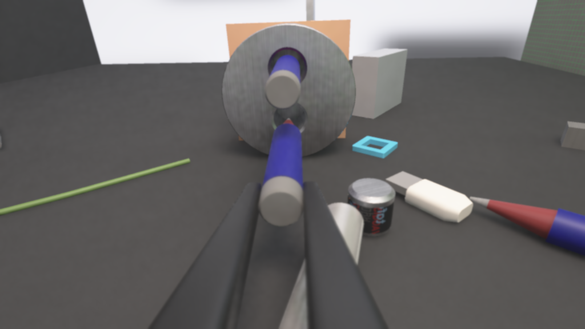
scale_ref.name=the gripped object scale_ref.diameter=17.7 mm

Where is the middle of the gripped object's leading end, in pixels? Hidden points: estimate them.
[288, 119]
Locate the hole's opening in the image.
[289, 119]
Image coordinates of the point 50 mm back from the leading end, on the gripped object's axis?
[286, 144]
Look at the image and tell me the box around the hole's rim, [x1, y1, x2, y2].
[273, 103, 305, 134]
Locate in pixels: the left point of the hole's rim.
[273, 117]
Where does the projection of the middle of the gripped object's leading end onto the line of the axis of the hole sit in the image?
[289, 123]
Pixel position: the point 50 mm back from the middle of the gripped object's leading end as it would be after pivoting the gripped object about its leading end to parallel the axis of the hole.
[286, 144]
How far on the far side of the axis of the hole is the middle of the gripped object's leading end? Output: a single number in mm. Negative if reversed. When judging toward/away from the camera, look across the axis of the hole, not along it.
-3.5
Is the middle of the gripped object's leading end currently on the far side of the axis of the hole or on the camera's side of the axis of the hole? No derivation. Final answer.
camera's side
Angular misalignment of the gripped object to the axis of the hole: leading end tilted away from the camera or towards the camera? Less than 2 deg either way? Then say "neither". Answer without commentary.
neither
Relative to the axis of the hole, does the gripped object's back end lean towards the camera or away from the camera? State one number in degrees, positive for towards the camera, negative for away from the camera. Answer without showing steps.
0
